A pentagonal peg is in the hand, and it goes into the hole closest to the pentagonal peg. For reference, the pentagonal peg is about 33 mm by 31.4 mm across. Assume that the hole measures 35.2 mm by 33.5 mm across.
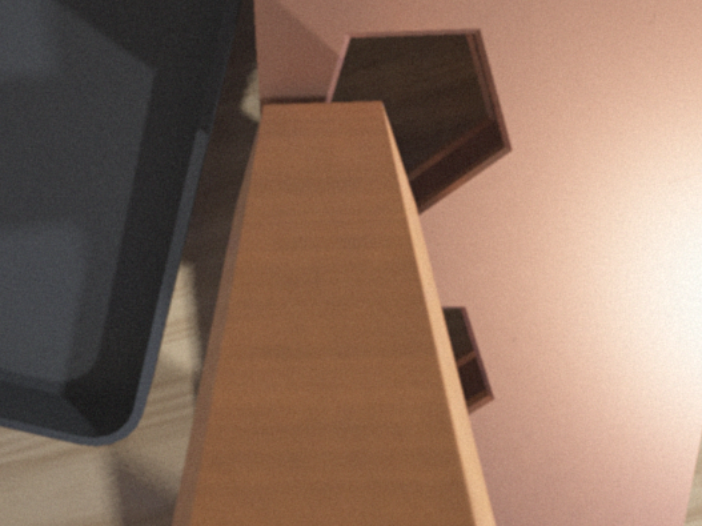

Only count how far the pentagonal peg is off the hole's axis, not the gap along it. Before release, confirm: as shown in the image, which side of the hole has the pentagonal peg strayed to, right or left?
Left

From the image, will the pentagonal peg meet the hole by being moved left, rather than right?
No

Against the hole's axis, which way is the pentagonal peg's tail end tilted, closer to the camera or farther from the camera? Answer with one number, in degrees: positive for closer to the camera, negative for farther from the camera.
0

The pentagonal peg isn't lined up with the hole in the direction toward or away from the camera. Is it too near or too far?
Too far

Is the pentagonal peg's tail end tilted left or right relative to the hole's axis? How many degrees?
0 deg

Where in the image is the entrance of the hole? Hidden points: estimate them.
(410, 121)

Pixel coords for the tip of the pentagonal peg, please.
(324, 178)

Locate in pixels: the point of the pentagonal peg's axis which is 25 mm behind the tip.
(325, 230)

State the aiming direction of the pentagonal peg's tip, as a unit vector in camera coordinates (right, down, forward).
[0.03, -0.48, 0.88]

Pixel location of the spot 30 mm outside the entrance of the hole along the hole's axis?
(427, 175)

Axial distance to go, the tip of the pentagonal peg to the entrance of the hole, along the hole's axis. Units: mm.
6 mm

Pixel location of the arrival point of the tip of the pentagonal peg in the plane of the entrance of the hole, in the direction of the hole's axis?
(324, 168)

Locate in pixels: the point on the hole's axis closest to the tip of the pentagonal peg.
(413, 130)

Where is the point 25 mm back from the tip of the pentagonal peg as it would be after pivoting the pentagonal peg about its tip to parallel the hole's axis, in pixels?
(325, 230)
